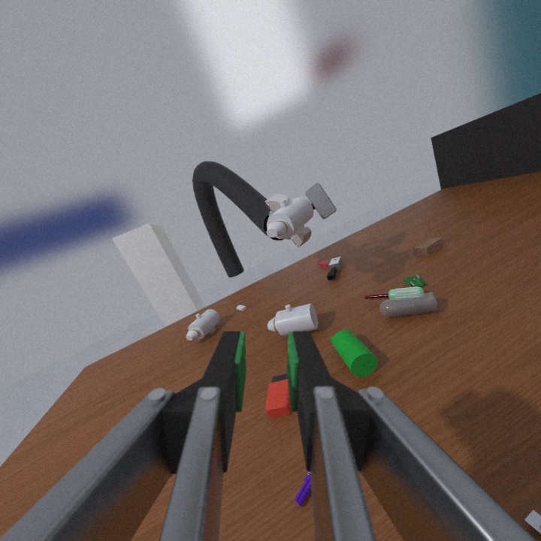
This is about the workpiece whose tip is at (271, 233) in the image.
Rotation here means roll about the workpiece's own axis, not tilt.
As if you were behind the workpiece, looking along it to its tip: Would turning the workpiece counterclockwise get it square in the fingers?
No
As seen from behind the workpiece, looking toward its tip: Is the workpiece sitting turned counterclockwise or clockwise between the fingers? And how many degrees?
Counterclockwise, 19°
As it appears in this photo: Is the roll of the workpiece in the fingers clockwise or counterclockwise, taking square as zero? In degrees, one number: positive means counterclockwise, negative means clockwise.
-19
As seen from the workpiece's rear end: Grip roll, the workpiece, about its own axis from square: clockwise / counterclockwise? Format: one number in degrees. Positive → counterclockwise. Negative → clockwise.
19
